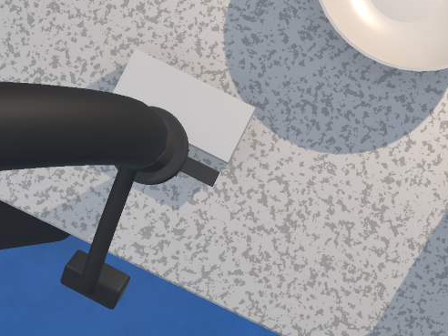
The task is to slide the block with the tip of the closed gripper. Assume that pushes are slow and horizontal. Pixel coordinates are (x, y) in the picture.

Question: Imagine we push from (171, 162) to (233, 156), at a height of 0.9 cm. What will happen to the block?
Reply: It slides, and turns counterclockwise by about 10° (seen from above).
